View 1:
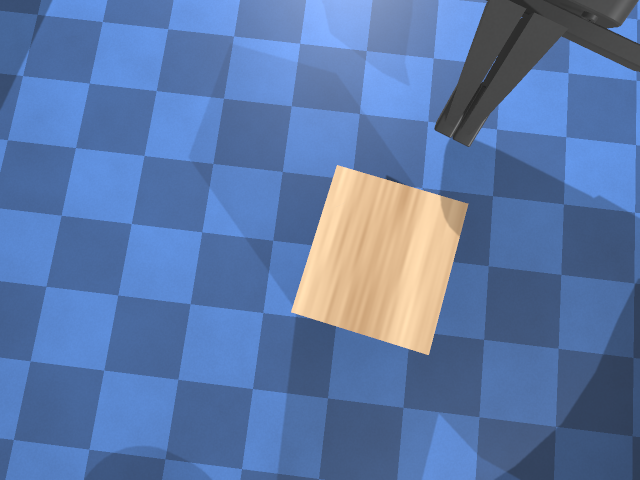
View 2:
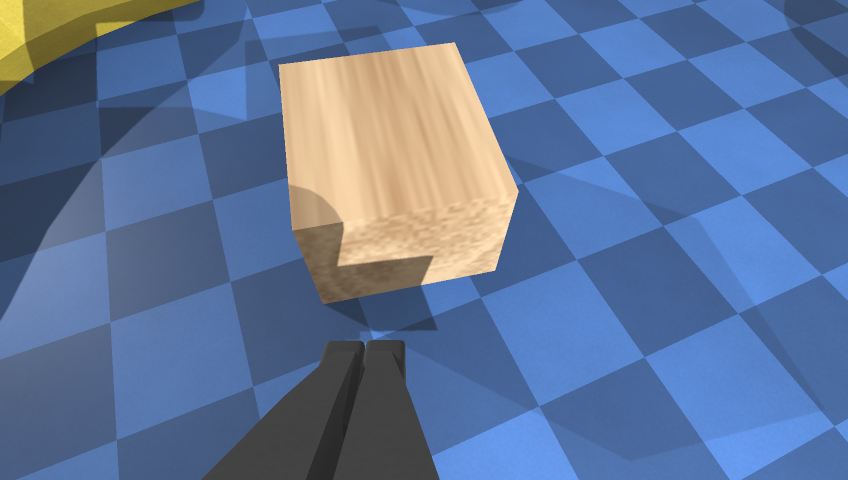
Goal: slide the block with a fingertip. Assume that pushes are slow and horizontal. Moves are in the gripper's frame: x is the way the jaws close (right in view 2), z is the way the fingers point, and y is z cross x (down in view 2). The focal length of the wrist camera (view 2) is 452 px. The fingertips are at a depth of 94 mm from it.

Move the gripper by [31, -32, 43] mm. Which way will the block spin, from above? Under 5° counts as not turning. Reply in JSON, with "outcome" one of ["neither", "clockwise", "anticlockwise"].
{"outcome": "anticlockwise"}

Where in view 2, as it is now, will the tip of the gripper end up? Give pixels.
[489, 178]

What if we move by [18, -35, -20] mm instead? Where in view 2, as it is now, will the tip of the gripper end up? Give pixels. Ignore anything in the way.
[468, 265]
